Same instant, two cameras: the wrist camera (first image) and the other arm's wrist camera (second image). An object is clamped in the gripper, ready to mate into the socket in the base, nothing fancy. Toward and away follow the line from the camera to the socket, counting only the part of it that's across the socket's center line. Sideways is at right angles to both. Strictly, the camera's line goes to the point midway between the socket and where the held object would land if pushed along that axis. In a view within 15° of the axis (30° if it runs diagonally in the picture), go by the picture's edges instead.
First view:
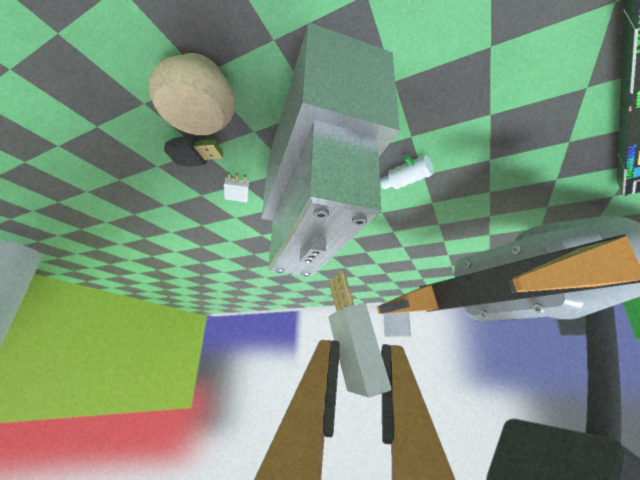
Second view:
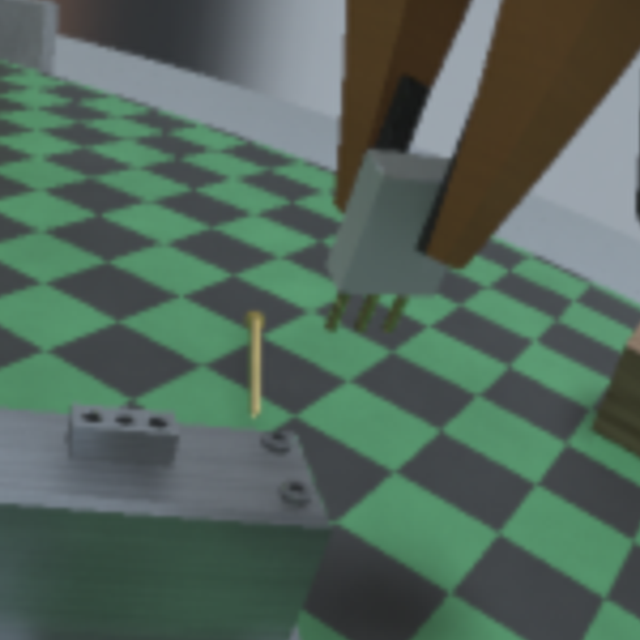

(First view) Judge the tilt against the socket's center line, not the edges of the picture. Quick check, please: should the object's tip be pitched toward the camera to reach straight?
No
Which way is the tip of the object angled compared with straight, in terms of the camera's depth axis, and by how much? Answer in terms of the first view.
Toward the camera, 6°
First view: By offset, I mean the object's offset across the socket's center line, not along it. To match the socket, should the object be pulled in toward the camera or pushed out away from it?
Pushed out
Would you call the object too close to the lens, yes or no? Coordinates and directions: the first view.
Yes
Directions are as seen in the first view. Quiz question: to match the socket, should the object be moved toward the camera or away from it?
Away from it
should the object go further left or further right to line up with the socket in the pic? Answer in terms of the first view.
further left
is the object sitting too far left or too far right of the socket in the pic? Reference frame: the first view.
too far right
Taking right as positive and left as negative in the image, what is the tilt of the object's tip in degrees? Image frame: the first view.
-16°
